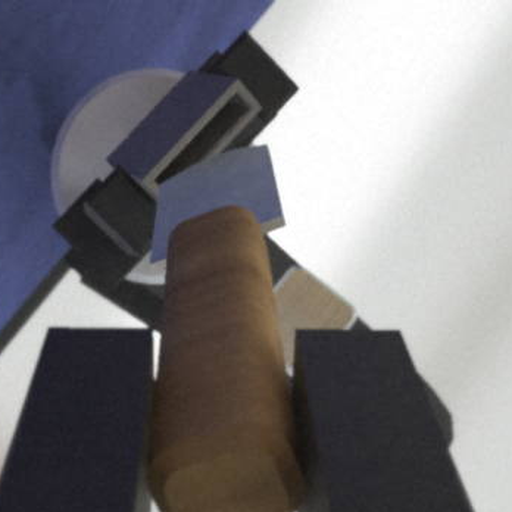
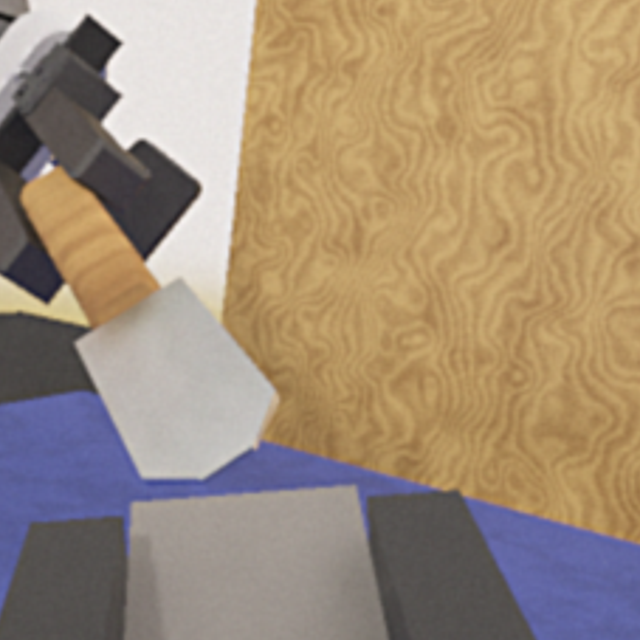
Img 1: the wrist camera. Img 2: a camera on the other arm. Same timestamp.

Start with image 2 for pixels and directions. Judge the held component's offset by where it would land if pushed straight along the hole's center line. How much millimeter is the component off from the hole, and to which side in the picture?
1.9 mm to the left
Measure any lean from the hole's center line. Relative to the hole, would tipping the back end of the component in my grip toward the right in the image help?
Yes
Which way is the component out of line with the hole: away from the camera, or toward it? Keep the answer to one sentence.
It is out of line toward the camera.
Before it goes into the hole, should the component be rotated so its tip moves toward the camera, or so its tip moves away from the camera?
It should be rotated so its tip moves away from the camera.
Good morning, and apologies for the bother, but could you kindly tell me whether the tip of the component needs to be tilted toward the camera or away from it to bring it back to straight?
Away
